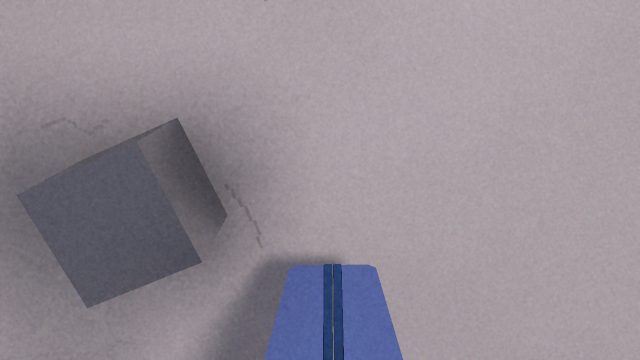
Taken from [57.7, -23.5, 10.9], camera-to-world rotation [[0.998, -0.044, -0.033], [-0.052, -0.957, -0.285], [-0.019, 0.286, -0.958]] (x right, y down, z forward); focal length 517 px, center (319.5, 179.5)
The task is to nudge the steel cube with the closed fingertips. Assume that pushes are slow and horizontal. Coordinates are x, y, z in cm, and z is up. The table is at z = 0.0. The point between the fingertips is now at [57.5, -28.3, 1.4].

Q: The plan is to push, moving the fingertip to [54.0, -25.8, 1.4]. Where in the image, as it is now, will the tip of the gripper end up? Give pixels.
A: [145, 160]

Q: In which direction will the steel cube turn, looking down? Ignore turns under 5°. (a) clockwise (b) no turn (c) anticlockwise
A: c
